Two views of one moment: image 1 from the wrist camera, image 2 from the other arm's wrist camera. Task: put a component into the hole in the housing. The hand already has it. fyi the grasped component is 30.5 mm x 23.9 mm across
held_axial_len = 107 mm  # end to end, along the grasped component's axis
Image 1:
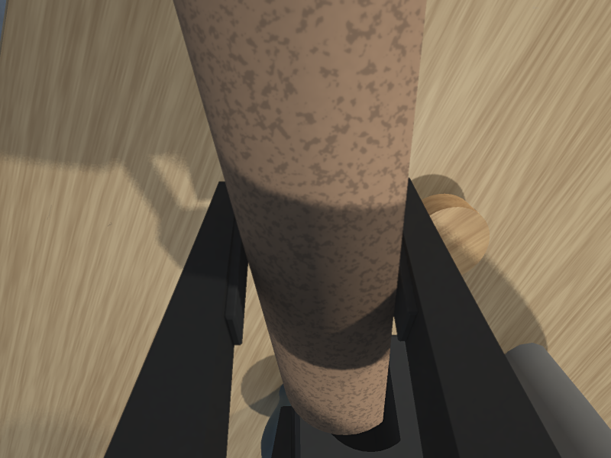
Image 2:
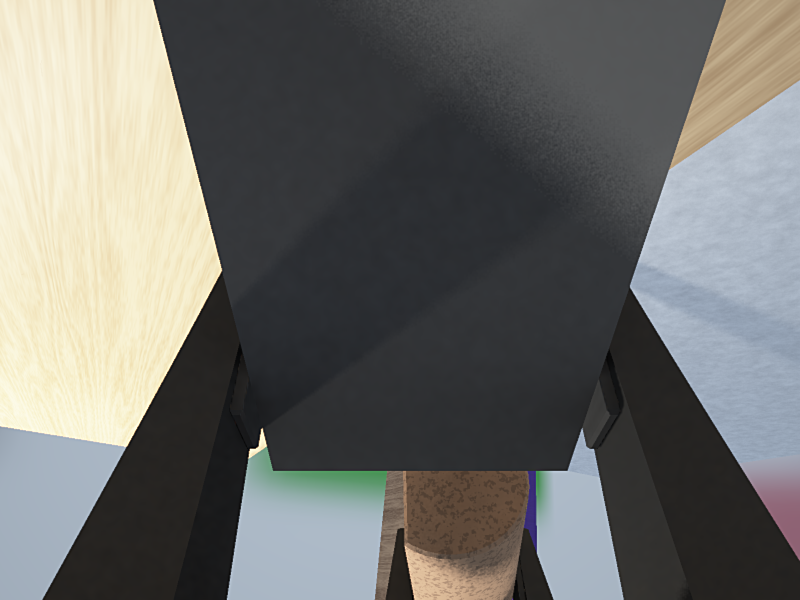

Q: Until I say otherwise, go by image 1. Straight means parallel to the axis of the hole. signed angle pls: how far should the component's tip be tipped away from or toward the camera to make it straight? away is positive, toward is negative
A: +2.4°

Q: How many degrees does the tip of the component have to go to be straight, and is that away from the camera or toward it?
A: 2.4°, away from the camera

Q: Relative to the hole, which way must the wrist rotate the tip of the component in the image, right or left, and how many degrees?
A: Left, 5.7 degrees

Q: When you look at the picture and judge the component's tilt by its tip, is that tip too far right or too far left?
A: The tip is too far right.

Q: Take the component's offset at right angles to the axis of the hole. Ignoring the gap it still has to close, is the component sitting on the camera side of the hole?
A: Yes

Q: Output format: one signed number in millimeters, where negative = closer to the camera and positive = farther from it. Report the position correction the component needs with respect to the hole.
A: 6

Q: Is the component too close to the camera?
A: Yes.

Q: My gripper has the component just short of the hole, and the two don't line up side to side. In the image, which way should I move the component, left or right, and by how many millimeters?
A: Right, 8 mm

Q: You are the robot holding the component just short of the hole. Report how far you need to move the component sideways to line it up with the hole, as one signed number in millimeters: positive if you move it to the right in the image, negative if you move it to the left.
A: +8 mm

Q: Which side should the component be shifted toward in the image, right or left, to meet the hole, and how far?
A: Right, 8 mm
